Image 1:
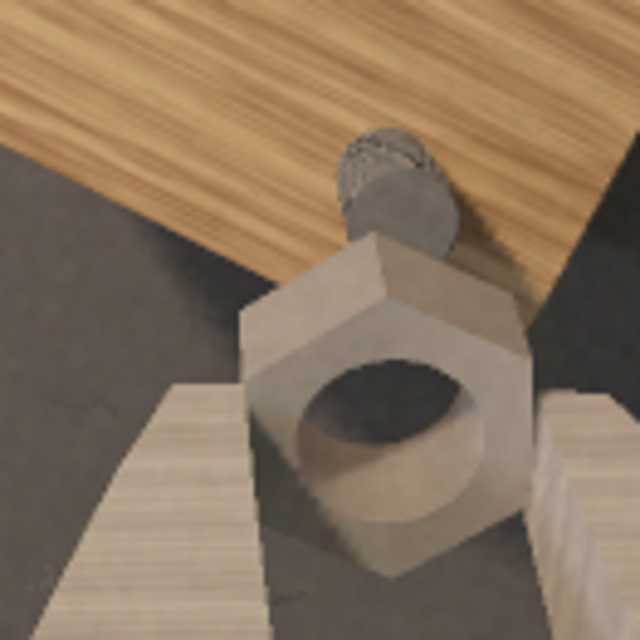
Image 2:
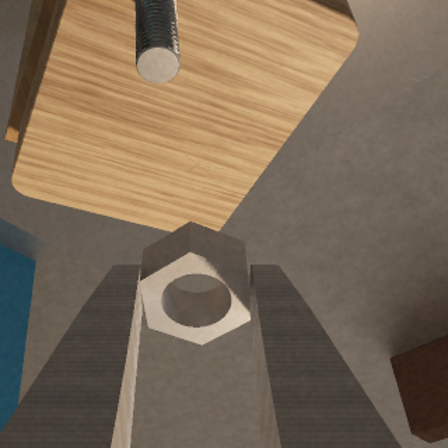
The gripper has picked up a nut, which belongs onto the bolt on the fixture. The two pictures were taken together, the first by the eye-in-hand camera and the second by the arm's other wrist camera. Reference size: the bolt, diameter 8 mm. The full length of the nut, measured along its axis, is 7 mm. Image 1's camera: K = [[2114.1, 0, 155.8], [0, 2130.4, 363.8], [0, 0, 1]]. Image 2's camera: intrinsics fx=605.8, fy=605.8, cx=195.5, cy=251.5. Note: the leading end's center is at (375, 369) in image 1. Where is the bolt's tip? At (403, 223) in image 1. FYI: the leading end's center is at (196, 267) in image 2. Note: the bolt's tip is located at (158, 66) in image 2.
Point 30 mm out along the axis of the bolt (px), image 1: (436, 312)
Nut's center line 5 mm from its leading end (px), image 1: (385, 422)
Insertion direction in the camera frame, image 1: [0.05, -0.22, 0.97]
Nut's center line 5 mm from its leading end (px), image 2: (196, 291)
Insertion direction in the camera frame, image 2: [-0.06, -0.79, 0.61]
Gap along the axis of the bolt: 44.0 mm
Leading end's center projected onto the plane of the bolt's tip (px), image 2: (180, 65)
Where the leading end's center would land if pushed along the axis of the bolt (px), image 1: (345, 221)

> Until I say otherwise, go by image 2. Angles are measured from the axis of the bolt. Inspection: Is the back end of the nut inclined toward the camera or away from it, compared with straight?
The back end is inclined 16° toward the camera.

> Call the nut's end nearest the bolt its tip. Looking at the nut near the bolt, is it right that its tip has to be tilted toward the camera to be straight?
Yes
